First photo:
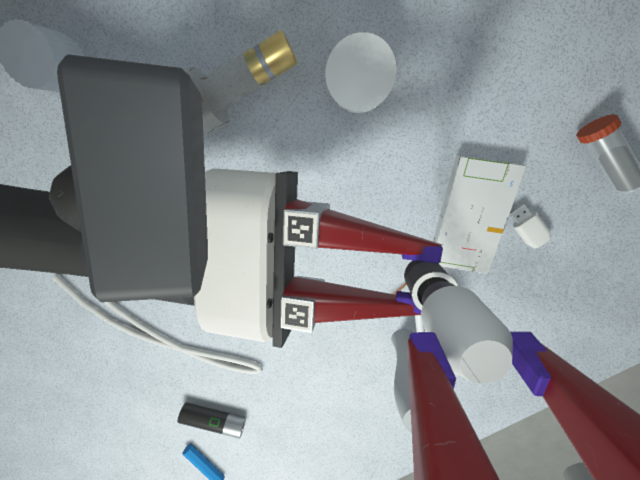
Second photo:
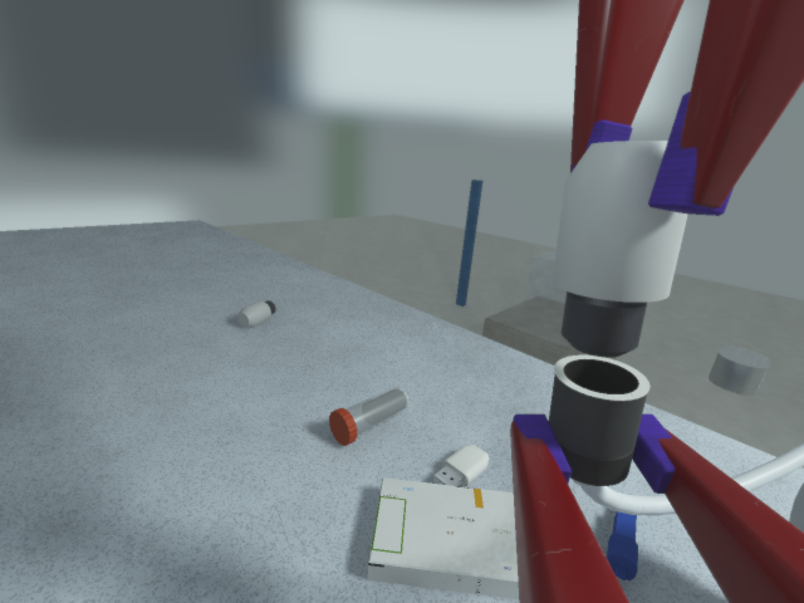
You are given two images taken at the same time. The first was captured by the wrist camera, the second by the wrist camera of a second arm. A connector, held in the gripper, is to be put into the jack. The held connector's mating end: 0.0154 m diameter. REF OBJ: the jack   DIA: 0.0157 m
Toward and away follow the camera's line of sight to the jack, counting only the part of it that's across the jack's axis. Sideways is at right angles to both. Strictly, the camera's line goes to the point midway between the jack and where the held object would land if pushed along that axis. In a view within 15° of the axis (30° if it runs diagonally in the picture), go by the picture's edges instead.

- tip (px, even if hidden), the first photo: (439, 296)
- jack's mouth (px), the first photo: (435, 293)
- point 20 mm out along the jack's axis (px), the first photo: (449, 315)
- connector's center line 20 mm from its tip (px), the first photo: (457, 321)
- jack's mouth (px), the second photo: (599, 375)
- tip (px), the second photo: (596, 346)
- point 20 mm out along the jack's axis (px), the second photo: (614, 293)
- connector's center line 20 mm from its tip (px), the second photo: (612, 258)
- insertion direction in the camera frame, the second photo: [0.02, 0.94, 0.35]
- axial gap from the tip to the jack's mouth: 7.8 mm
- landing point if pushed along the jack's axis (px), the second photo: (591, 377)
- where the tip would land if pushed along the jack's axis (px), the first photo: (434, 288)
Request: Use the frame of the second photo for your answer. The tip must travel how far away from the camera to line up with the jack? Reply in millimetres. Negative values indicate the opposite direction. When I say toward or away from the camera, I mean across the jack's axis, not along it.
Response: 1.7
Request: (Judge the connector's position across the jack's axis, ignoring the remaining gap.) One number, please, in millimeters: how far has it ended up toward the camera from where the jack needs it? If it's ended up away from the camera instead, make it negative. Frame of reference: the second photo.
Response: +1.7 mm
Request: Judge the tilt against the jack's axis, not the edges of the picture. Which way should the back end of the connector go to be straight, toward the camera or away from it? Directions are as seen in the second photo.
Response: Toward the camera, by 3°.
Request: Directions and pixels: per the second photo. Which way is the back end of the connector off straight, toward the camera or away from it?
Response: Away from the camera, by 3°.
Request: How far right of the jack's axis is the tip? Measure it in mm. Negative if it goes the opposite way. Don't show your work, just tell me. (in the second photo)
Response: -1.6
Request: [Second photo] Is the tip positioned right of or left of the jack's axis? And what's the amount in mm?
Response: left, 1.6 mm
